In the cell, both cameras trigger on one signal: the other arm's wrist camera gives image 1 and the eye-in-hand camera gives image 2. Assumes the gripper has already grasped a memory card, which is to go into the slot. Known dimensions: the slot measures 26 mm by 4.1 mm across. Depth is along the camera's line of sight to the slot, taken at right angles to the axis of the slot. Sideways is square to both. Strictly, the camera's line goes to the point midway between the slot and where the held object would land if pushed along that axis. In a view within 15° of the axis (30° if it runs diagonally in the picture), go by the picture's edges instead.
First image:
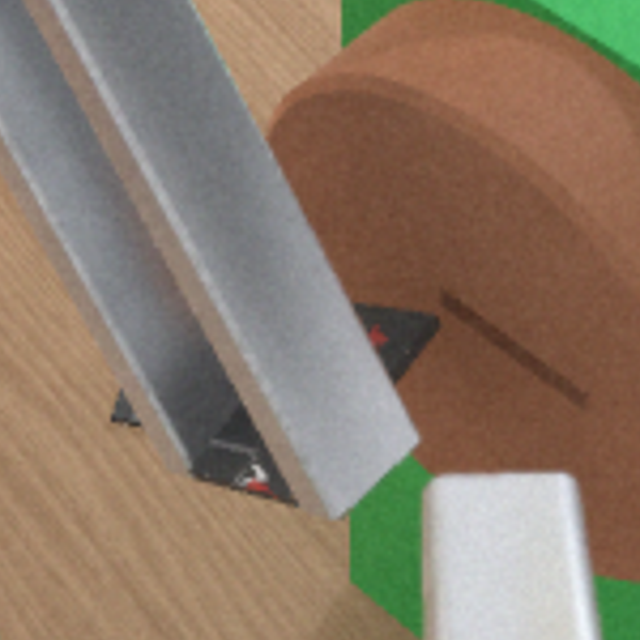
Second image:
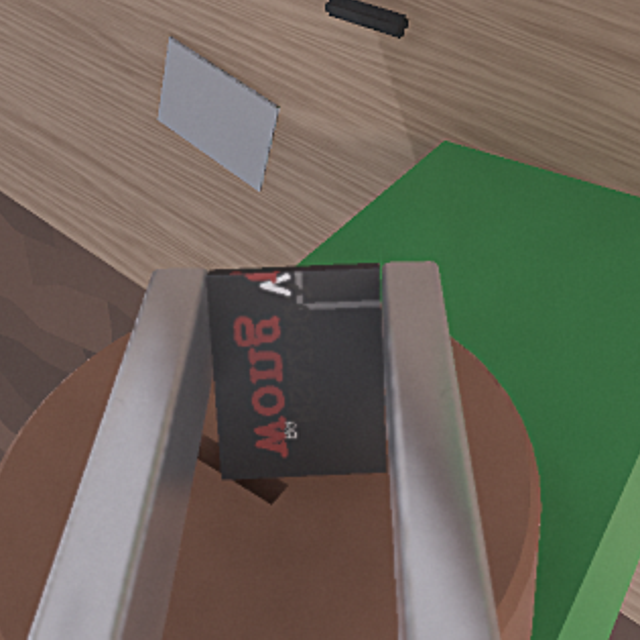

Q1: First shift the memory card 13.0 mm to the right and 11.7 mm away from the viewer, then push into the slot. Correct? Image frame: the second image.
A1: No. That move goes the wrong way. Swing the memory card's tail end 10° toward the viewer, pivoting on its leading end. Twist it 35° clockwise, as seen from its tail end. Move the memory card 13.0 mm to the left and 11.7 mm away from the viewer. Then push it straight in.
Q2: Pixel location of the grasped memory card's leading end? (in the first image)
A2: [384, 310]
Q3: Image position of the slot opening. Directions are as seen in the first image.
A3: [512, 349]
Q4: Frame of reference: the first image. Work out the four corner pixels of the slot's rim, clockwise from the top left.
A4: [441, 287], [587, 394], [586, 412], [440, 305]
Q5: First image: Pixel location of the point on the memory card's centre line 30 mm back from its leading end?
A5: [251, 477]
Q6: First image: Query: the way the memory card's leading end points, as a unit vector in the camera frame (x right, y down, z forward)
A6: [0.58, -0.63, 0.52]
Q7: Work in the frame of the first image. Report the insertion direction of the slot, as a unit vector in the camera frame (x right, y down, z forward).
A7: [0.67, -0.49, 0.56]
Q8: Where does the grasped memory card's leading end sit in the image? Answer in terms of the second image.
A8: [304, 472]
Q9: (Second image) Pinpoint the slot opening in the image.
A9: [216, 456]
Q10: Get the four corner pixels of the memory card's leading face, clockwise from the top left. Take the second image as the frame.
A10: [223, 471], [386, 463], [387, 473], [221, 481]
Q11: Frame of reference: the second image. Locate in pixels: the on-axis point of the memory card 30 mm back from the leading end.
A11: [294, 282]
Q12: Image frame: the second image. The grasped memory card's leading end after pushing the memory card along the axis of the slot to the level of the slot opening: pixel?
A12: [306, 506]
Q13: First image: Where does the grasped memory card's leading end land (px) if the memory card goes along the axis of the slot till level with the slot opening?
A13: [416, 281]
